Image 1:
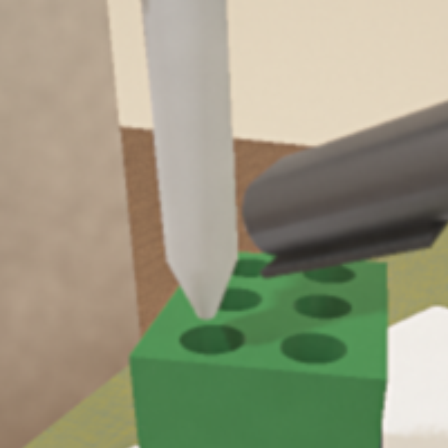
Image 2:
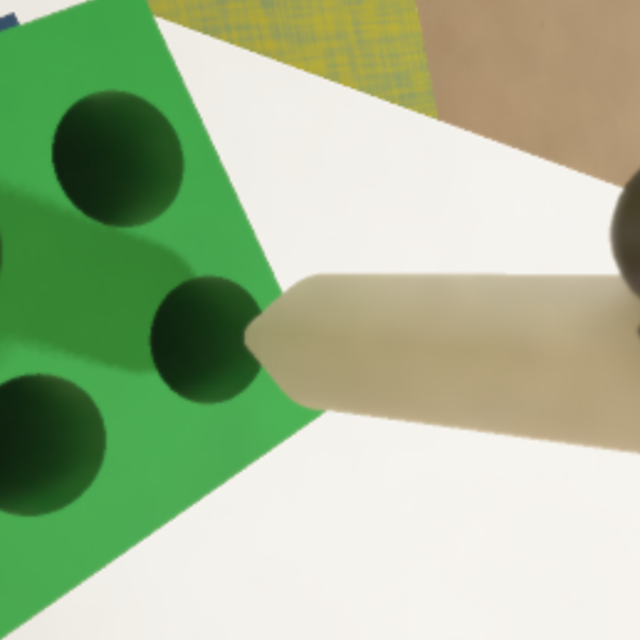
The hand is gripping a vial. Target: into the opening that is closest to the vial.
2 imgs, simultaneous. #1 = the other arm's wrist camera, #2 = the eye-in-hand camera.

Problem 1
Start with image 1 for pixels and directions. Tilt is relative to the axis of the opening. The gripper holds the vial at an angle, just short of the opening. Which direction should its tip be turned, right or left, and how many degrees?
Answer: Left, 1.8 degrees
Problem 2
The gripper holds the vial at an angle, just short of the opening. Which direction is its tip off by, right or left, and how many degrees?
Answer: Right, 1.8 degrees
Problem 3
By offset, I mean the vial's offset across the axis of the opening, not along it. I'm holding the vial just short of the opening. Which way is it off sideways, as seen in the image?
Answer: Left.
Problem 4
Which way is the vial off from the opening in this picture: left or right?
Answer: left
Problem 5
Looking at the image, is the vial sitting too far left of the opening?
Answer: Yes
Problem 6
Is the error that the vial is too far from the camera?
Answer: No
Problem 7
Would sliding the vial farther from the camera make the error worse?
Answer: No
